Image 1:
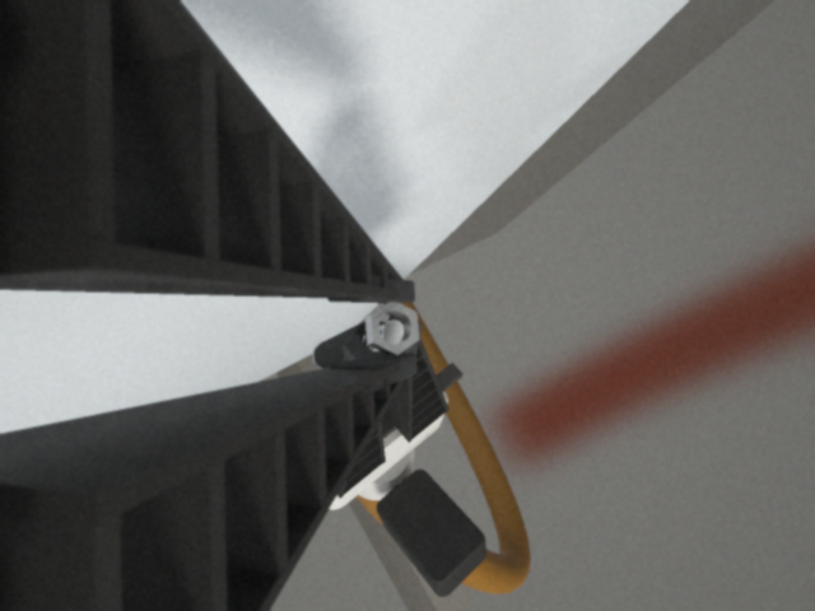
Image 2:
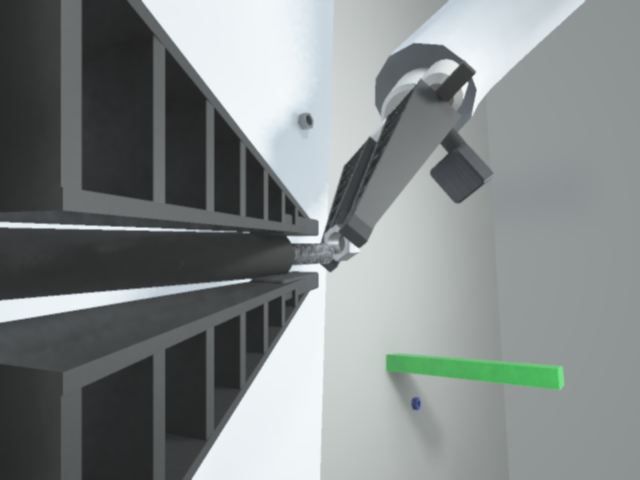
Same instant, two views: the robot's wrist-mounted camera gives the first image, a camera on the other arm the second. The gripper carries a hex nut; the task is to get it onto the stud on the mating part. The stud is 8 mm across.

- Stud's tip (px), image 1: (394, 333)
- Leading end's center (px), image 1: (388, 330)
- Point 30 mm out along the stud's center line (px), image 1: (432, 320)
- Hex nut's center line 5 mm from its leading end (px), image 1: (393, 328)
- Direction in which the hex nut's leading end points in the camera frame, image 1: [-0.30, 0.15, 0.94]
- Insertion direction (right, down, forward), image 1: [-0.32, 0.15, 0.94]
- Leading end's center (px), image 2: (336, 243)
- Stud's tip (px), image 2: (326, 253)
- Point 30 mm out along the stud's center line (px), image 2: (372, 251)
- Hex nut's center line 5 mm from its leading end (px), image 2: (344, 242)
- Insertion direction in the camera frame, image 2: [-0.69, 0.00, -0.72]
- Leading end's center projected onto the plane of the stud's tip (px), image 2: (321, 243)
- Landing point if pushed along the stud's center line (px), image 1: (379, 333)
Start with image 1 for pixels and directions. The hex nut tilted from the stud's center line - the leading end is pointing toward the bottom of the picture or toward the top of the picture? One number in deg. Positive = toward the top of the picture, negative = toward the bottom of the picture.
-0.5
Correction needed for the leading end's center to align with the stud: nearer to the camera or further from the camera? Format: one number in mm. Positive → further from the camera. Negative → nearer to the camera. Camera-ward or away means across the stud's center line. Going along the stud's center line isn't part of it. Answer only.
4
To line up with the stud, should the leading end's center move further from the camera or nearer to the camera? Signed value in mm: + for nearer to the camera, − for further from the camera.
-4
